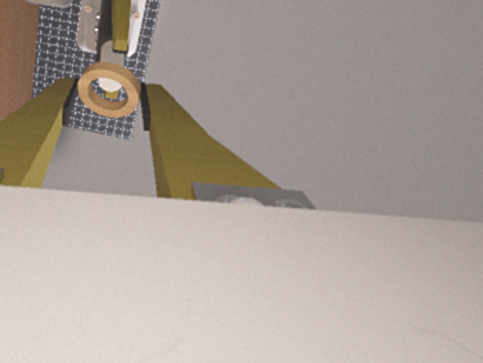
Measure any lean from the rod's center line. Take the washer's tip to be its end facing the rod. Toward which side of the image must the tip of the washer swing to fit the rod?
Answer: Left

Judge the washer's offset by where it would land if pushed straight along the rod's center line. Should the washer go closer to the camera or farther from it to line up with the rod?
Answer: Farther

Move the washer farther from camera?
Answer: Yes

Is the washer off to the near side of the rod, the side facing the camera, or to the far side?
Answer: near

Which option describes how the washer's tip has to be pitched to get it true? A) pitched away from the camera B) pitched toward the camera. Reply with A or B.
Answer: A

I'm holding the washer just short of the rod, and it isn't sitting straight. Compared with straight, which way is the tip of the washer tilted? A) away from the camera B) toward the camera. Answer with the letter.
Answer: B
